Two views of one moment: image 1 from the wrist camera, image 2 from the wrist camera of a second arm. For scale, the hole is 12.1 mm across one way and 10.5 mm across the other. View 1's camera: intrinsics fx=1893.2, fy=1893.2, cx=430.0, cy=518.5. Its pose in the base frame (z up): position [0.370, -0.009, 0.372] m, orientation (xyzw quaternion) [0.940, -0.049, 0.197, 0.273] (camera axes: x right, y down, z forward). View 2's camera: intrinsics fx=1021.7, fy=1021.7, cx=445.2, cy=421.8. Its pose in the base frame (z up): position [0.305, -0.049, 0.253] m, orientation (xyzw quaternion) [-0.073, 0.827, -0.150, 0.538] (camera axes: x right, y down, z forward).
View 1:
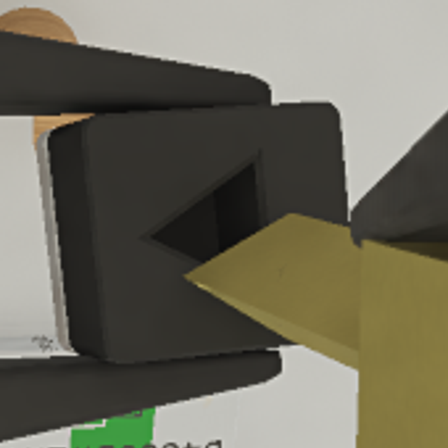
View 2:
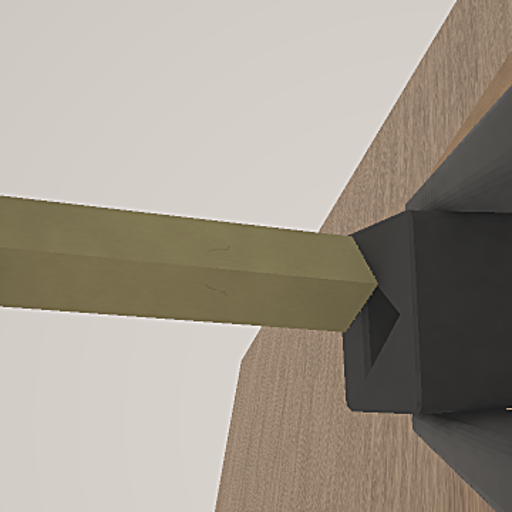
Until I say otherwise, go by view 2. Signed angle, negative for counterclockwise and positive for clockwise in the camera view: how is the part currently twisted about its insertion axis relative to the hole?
5°

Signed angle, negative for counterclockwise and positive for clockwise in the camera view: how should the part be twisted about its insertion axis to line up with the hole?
-5°

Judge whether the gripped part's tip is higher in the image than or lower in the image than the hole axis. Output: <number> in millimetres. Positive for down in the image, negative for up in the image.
-4.1

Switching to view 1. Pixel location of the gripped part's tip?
[253, 276]

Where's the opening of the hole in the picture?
[225, 230]

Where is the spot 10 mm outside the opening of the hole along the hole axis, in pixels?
[257, 229]

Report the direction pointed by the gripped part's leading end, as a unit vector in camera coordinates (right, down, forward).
[-0.37, -0.22, 0.90]

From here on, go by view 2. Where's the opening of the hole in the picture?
[374, 319]

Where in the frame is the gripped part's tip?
[361, 284]

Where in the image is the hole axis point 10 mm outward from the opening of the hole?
[291, 321]

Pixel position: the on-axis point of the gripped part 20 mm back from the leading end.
[190, 268]

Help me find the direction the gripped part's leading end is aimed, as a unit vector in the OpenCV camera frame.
[0.91, 0.03, 0.42]

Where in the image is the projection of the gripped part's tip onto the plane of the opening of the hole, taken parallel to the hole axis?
[366, 284]

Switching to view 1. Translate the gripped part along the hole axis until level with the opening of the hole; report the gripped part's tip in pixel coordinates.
[251, 275]

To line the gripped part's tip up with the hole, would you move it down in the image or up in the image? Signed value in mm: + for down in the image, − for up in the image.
-4.1

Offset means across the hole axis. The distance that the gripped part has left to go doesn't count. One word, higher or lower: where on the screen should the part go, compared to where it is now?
higher
